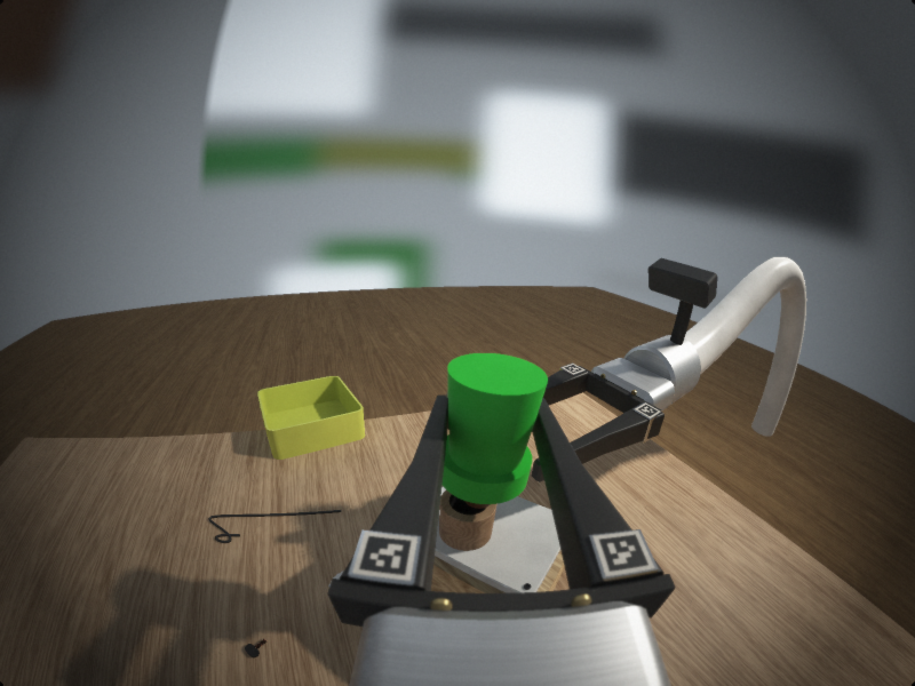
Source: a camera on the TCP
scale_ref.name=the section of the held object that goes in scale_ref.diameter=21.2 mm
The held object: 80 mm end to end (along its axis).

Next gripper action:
Shift the held object 5.2 mm left and 1.0 mm closer to the camera. Then guide it straight in.
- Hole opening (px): (468, 501)
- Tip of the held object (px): (478, 498)
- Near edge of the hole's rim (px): (466, 514)
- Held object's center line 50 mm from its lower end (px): (489, 426)
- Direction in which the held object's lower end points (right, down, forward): [-0.09, 0.94, 0.33]
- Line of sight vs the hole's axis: 45.3°
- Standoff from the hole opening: 2.0 mm
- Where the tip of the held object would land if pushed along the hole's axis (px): (477, 501)
